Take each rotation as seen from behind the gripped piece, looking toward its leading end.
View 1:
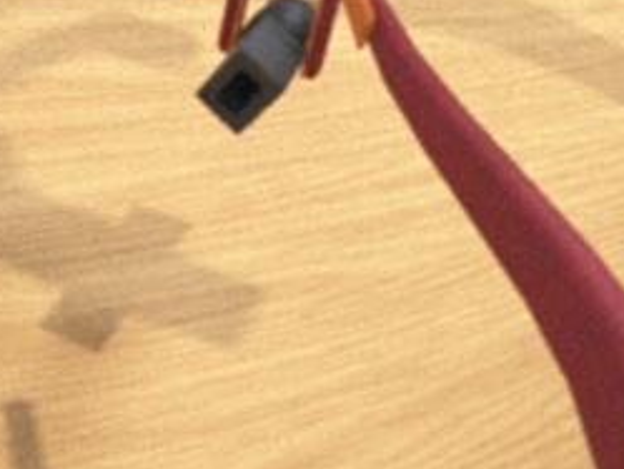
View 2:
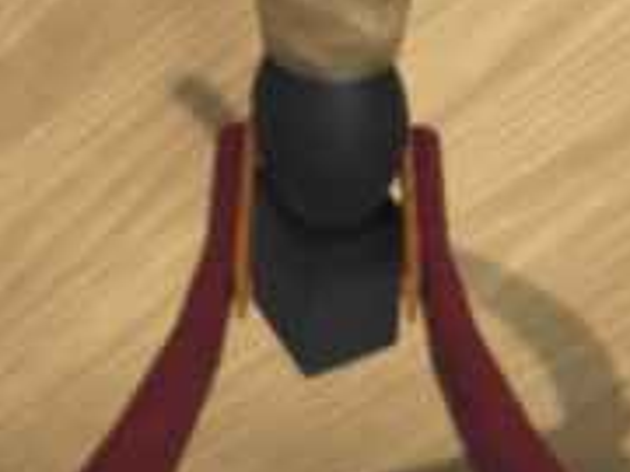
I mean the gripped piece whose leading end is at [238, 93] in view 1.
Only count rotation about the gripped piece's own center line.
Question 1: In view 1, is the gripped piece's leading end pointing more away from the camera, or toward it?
toward
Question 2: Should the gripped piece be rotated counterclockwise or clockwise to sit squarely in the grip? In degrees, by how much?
clockwise, 29°
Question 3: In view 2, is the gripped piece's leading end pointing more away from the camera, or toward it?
away
